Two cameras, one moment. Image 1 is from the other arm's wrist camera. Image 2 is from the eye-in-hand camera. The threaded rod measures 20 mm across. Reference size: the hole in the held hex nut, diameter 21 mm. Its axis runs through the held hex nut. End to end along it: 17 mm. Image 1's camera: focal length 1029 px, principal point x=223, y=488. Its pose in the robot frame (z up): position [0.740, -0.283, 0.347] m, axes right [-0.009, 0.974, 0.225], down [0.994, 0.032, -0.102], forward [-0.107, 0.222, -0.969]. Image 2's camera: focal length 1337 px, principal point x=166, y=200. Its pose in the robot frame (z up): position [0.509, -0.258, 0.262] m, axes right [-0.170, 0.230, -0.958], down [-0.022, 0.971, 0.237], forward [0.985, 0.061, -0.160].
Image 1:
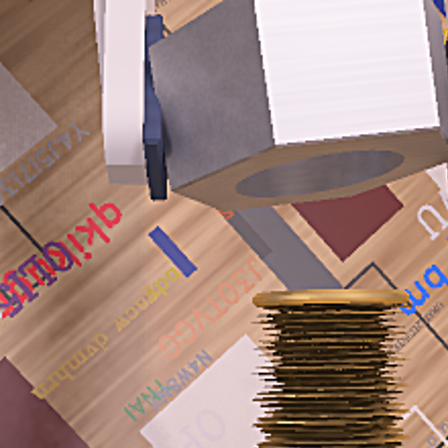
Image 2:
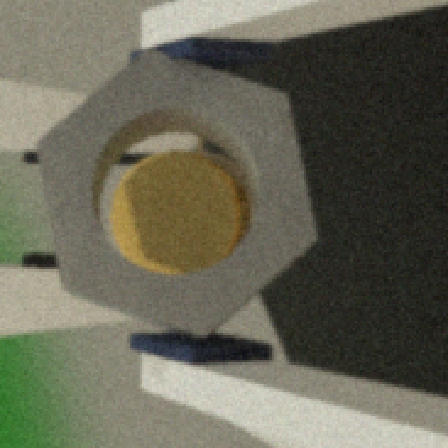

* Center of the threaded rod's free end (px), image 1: x=330, y=292

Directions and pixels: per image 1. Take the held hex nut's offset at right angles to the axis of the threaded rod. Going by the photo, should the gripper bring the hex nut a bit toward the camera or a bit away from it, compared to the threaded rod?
A bit toward the camera, 1 mm.

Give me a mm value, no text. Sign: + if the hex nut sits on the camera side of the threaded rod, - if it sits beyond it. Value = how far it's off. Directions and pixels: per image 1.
-1
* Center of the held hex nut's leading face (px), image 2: x=176, y=208
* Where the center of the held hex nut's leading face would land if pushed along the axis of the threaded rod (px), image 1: x=319, y=293
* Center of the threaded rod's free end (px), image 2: x=175, y=216
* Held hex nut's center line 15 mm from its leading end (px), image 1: x=300, y=50
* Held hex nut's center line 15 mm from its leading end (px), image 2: x=175, y=192
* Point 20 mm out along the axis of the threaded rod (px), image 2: x=164, y=217
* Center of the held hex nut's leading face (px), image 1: x=318, y=175
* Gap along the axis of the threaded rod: 14 mm

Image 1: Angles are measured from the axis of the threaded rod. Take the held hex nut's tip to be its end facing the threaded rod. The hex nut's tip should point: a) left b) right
a

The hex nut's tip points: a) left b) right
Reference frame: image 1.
b
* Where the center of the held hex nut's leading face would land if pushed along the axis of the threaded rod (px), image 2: x=183, y=207

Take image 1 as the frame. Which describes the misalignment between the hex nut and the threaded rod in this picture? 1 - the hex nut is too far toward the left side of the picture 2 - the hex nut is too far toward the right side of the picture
1

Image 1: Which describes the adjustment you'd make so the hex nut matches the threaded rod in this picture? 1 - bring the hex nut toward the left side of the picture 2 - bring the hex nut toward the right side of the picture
2
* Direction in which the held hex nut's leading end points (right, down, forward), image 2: [0.01, 0.14, 0.99]

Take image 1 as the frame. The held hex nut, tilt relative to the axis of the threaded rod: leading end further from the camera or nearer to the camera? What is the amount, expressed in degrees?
Nearer, 3 degrees

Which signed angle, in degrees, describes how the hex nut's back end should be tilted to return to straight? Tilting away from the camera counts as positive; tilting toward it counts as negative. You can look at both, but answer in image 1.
-3°
